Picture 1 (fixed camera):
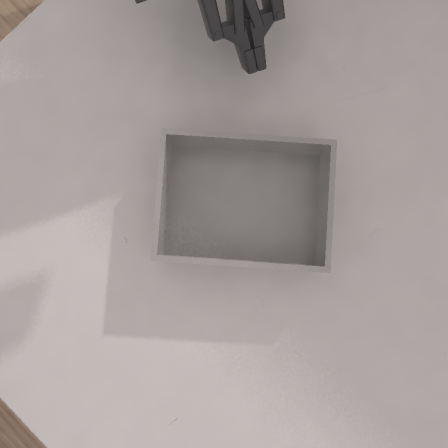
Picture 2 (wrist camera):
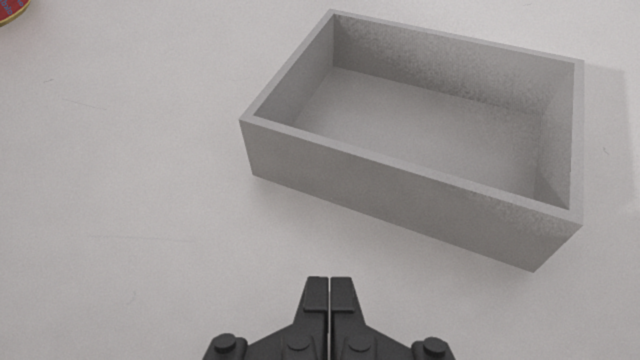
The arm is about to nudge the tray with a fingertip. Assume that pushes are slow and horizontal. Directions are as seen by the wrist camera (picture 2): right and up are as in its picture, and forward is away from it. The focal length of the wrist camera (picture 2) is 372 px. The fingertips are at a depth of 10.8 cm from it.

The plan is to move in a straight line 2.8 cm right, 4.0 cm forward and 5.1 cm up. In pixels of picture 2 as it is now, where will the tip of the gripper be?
(396, 147)

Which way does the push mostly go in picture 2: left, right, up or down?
up

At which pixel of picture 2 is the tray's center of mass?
(412, 127)

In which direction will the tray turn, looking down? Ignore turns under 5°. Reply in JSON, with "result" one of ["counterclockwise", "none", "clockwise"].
{"result": "none"}
